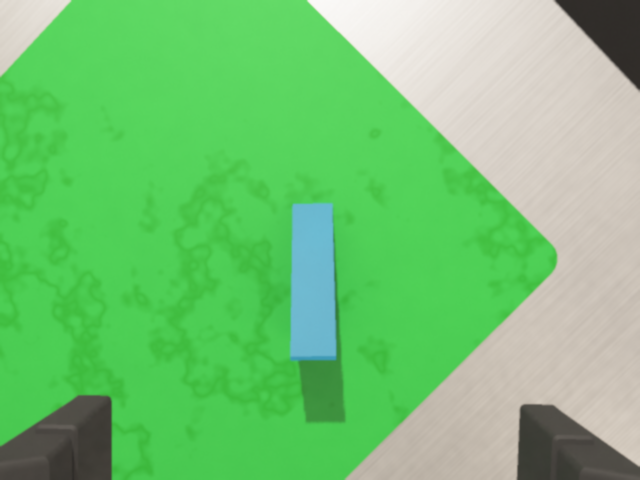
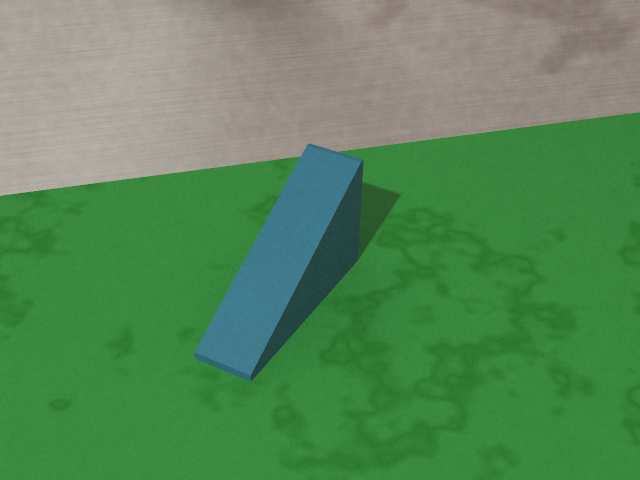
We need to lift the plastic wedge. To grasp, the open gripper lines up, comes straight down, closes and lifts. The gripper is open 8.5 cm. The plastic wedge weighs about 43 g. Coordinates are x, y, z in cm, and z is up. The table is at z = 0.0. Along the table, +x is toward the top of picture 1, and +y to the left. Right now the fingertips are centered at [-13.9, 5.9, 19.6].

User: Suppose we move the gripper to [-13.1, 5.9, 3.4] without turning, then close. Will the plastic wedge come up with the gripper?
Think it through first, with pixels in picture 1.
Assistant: Open fingertips: [237, 293] and [396, 296]
Their height above the table: 3.4 cm
Way in: clear.
The fingers overlap it by 0.3 cm from their tips.
Width at the pads: 2.3 cm
Once gripped, the pads press on it head-on.
Weight: about 43 g
Center of mass: [313, 294], 0.5 cm horizontally from the middle of where it's gripped
The pads can hold that.
Answer: Yes

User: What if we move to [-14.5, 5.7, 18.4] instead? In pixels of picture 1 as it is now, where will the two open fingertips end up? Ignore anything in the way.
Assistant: [141, 453] and [503, 460]

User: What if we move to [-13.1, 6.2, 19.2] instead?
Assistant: [104, 411] and [497, 419]

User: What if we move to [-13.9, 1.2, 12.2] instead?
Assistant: [329, 354] and [566, 359]
